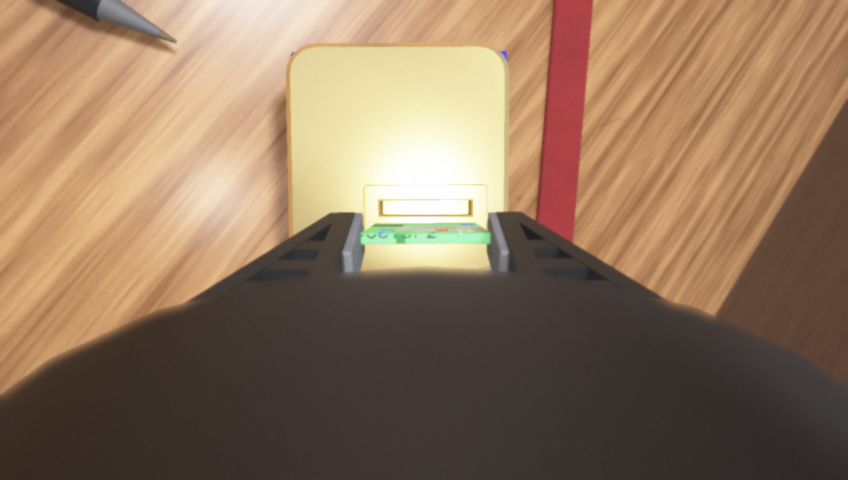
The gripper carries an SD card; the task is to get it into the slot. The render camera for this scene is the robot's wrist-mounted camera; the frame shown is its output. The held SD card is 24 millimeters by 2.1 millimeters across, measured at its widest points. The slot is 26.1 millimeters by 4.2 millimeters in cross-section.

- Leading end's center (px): [425, 226]
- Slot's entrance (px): [425, 208]
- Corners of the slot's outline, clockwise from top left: [379, 200], [471, 200], [471, 215], [380, 215]
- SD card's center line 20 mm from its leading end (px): [425, 233]
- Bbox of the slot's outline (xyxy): [379, 200, 471, 215]
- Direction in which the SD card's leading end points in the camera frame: [0.00, -0.09, 1.00]
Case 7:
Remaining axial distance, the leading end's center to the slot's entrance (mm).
Hard to tell when looking along the axis: probably 13 to 30 mm. A side view would settle it.
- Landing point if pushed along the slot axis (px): [425, 221]
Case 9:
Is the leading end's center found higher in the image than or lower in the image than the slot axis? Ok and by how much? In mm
3.9 mm lower
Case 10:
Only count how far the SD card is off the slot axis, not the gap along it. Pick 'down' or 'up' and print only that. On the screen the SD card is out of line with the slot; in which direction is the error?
down
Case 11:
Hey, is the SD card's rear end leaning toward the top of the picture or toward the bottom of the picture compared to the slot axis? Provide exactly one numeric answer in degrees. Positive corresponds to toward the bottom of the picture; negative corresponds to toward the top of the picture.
1
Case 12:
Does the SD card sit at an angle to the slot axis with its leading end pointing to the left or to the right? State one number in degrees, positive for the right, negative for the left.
0
